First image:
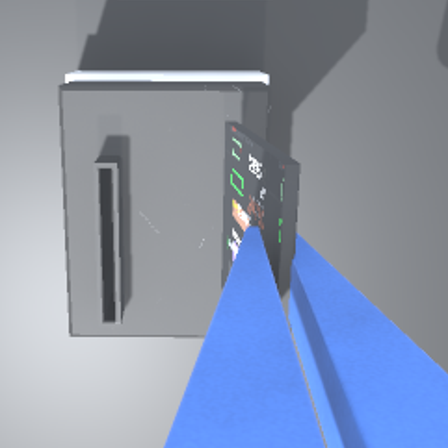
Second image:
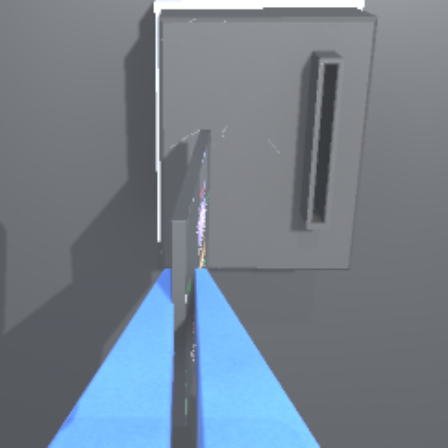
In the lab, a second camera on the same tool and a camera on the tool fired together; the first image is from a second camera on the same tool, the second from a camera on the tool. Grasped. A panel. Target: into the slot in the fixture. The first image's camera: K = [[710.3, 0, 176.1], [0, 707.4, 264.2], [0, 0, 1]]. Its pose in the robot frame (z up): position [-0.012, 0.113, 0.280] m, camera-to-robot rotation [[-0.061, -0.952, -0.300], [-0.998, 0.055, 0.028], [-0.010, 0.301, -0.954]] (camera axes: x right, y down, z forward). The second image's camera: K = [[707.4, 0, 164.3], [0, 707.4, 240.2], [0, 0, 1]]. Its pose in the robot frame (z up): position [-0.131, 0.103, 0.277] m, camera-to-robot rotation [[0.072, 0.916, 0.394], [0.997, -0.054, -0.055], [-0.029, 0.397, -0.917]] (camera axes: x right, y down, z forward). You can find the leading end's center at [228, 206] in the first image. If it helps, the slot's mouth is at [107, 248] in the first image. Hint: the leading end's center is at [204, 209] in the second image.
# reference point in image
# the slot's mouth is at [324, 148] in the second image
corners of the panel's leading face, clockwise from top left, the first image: [225, 121], [235, 121], [231, 286], [221, 286]
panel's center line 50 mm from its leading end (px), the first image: [264, 258]
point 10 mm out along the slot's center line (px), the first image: [103, 257]
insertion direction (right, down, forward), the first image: [0.01, -0.30, 0.95]
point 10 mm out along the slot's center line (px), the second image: [330, 157]
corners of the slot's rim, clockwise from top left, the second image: [325, 64], [338, 64], [323, 224], [312, 223]
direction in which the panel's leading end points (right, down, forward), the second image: [0.13, -0.39, 0.91]
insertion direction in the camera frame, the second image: [0.03, -0.40, 0.92]
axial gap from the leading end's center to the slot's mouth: 11.0 mm
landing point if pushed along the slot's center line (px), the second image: [203, 197]
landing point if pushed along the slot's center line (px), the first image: [226, 198]
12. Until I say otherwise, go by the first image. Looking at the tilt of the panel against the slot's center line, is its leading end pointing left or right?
left
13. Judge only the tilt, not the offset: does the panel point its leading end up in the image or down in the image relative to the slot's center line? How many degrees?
0°
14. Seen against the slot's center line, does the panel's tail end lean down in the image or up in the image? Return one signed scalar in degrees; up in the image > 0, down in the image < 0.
0
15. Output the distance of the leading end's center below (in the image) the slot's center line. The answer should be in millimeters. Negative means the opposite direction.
-15.5
